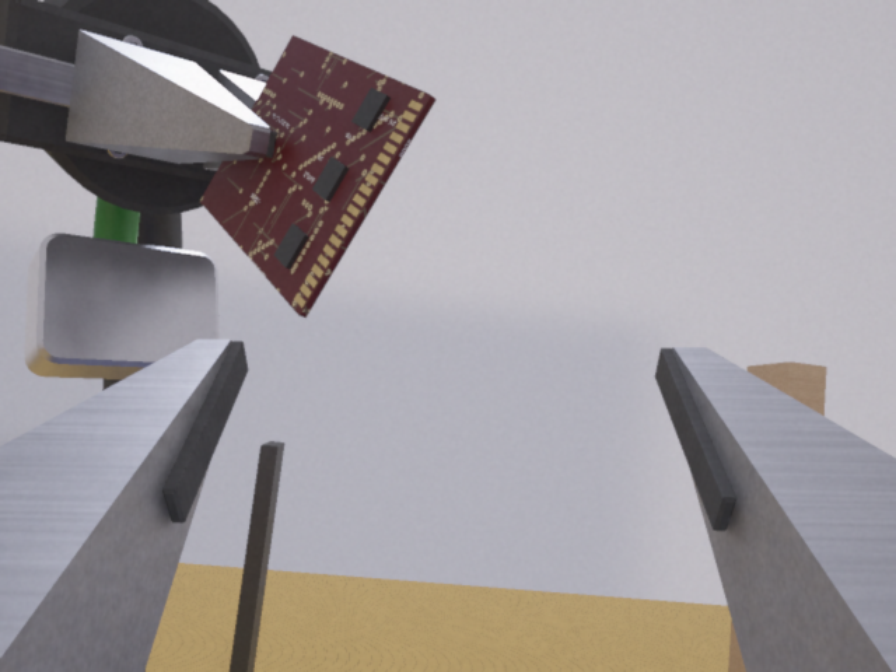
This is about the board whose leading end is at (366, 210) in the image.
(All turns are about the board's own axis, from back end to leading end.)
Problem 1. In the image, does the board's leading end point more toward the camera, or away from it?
Toward

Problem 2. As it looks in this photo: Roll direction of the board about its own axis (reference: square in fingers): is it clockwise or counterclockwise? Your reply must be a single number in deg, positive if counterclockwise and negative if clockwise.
-16
